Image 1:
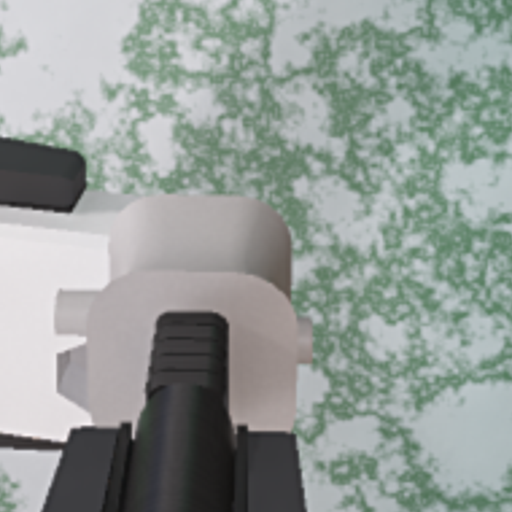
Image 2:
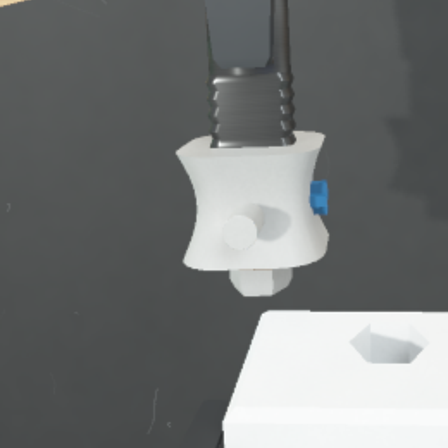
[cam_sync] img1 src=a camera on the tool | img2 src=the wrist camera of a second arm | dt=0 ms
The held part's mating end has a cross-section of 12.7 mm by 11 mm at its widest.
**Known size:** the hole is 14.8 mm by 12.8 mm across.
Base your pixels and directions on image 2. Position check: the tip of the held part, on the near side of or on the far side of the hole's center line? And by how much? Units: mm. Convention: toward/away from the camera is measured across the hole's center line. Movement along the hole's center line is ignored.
Far side, 20 mm
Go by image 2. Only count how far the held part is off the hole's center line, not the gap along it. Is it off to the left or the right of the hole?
left
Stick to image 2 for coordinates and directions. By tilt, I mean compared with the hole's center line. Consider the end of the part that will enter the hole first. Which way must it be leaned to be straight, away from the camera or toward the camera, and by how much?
Away from the camera, 6°
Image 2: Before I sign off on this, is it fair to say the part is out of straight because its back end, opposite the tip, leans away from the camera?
Yes
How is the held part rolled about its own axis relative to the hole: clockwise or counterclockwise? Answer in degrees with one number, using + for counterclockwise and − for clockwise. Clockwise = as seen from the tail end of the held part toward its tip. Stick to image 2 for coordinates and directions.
2
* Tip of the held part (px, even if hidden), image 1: [202, 252]
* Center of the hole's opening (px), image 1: [94, 378]
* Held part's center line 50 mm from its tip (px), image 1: [181, 479]
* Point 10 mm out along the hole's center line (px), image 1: [77, 418]
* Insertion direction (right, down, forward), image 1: [0.15, -0.27, 0.95]
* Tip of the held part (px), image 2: [261, 286]
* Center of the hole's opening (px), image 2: [389, 342]
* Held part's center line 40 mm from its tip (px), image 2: [251, 93]
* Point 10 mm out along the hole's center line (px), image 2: [389, 291]
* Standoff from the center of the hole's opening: 2 mm
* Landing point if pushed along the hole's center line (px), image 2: [262, 293]
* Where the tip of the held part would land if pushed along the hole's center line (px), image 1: [204, 247]
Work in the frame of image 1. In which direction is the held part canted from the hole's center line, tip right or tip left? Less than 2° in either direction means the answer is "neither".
Left
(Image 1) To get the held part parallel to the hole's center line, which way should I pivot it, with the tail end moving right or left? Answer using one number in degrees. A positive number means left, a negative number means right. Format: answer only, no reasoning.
6
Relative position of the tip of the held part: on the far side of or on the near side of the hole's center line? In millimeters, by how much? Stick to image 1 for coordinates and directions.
Near side, 30 mm
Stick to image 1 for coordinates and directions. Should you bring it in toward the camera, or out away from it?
Out away from it
